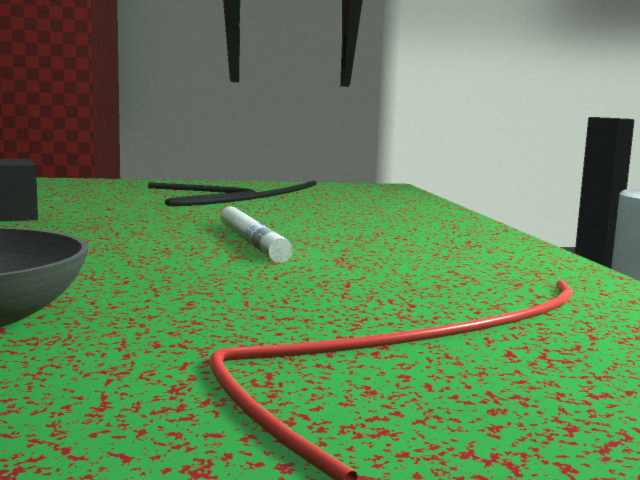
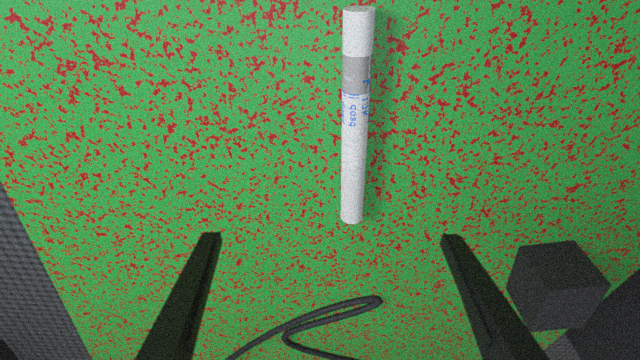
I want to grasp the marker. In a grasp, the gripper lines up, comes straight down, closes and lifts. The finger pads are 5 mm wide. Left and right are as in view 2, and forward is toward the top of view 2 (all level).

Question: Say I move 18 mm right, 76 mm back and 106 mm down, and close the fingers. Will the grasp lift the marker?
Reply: Yes.
